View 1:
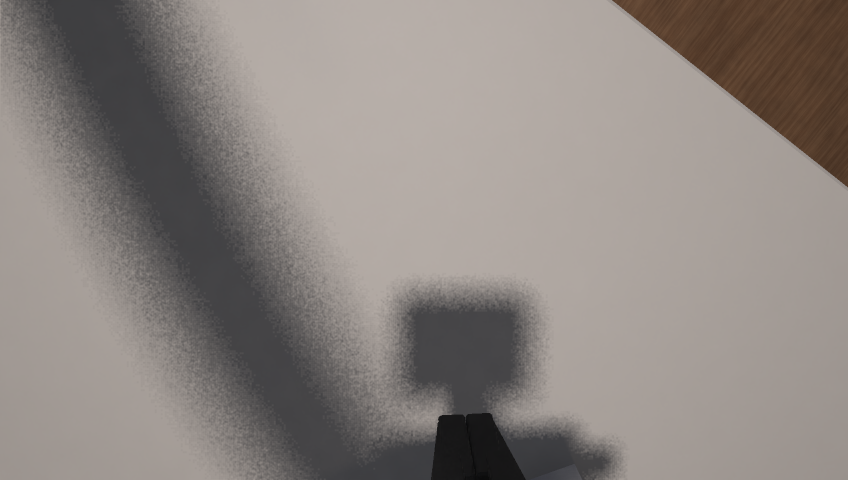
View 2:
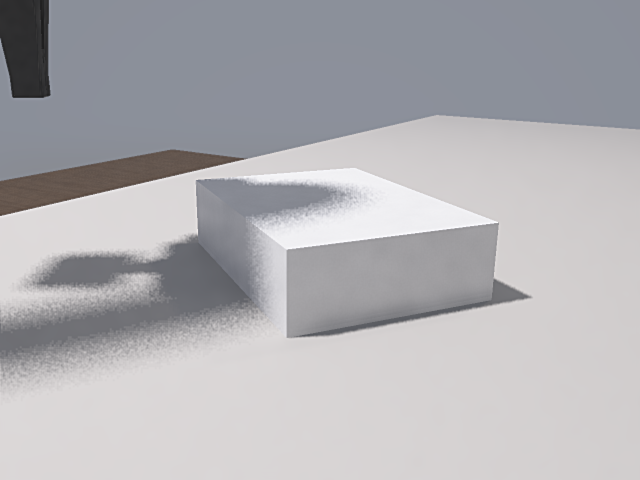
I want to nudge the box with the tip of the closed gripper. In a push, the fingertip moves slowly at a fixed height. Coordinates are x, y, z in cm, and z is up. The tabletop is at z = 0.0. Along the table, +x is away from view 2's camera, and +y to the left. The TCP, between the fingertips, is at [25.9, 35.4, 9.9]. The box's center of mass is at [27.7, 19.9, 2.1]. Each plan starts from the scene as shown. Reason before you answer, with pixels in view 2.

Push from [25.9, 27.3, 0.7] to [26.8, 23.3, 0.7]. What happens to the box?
Center of mass: [328, 233]
Path: [195, 264] to [267, 260]
Looking along the push, its line passes 0.2 cm right of the center of mass.
That leaves almost no lever to turn it.
Answer: It slides along with almost no turn.

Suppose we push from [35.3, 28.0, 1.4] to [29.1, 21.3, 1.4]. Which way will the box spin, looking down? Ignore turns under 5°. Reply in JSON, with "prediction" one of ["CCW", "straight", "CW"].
Center of mass: [328, 233]
Path: [210, 210] to [304, 237]
Looking along the push, its line passes 0.1 cm left of the center of mass.
That leaves almost no lever to turn it.
Answer: {"prediction": "straight"}
